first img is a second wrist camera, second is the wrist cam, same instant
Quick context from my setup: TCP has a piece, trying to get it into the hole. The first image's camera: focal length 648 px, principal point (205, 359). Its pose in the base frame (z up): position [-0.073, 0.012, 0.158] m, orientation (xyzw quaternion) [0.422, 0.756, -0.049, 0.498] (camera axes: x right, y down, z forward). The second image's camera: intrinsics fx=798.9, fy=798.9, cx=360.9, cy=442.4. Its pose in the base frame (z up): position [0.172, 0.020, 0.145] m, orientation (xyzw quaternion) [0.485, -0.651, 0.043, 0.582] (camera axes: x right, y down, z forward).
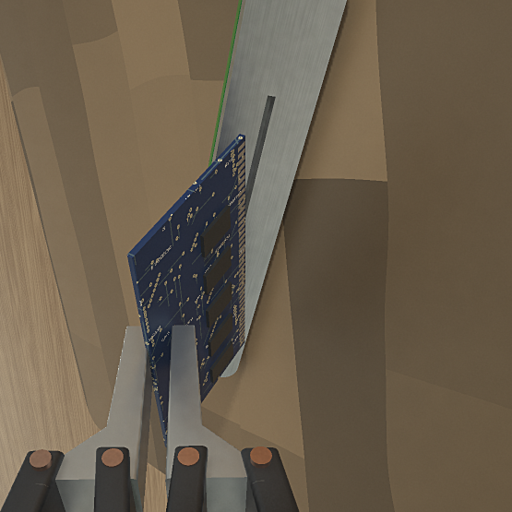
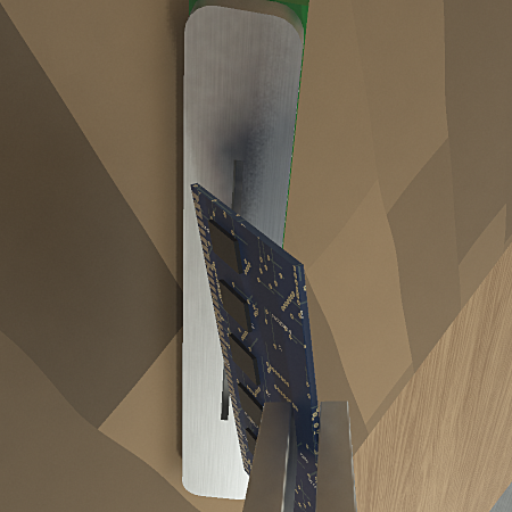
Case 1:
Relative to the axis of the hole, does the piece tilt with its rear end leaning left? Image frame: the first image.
yes

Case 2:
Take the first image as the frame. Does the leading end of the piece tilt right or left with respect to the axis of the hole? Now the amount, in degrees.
32.0 deg right

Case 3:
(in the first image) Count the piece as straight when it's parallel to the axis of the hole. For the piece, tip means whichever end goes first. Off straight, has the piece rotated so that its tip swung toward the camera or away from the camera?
Toward the camera

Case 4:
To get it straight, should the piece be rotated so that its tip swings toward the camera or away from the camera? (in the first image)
Away from the camera

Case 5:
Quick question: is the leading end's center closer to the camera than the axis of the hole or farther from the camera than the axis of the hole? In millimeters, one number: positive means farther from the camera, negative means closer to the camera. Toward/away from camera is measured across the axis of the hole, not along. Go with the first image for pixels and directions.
+0.3

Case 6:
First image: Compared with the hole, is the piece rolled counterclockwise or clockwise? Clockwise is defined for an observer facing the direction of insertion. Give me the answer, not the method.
counterclockwise
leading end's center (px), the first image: (243, 255)
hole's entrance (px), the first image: (240, 223)
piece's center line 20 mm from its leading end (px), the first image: (208, 299)
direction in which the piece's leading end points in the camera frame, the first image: [0.52, -0.70, 0.49]
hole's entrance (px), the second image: (230, 308)
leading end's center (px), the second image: (223, 344)
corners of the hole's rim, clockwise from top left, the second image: (233, 165), (243, 166), (228, 417), (220, 416)
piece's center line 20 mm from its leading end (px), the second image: (258, 382)
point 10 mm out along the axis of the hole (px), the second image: (226, 331)
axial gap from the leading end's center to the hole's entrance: 15.5 mm
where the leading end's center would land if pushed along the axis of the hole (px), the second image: (230, 307)
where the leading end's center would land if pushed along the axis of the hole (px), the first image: (241, 224)

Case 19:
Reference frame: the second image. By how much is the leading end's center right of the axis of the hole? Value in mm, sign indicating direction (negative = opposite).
-0.2
